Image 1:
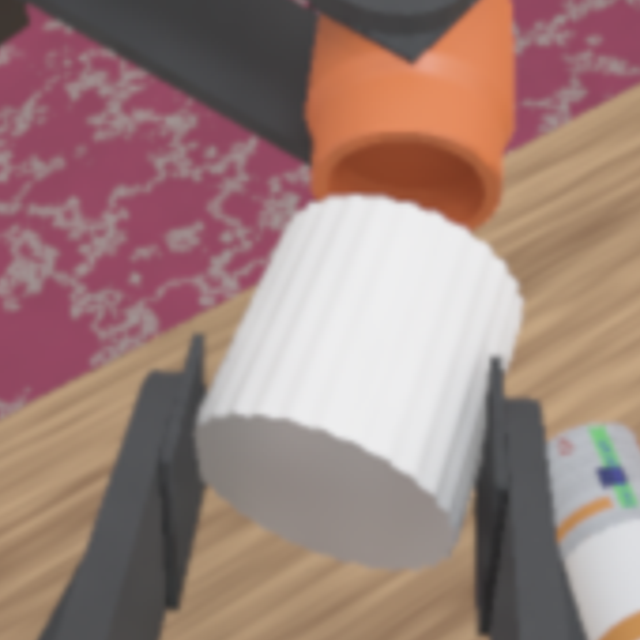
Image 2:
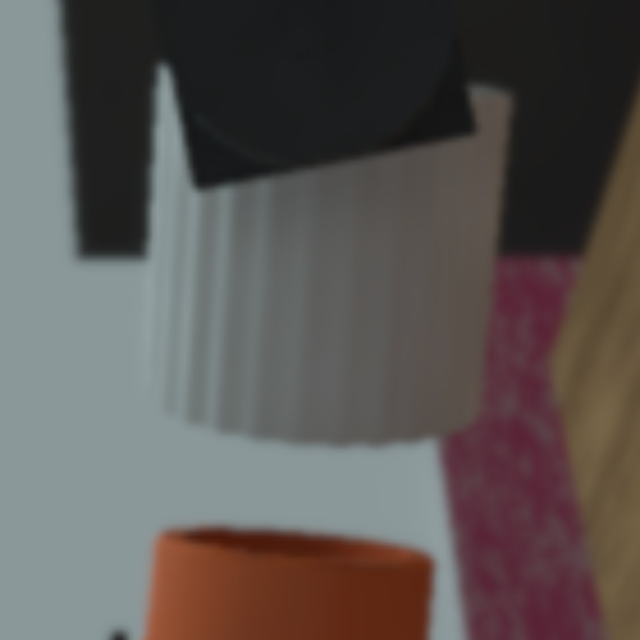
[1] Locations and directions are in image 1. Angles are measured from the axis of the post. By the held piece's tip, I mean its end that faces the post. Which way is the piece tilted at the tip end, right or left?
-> Right
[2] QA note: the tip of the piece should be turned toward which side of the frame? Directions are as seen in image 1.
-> Left
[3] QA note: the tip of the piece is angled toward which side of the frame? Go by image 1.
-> Right
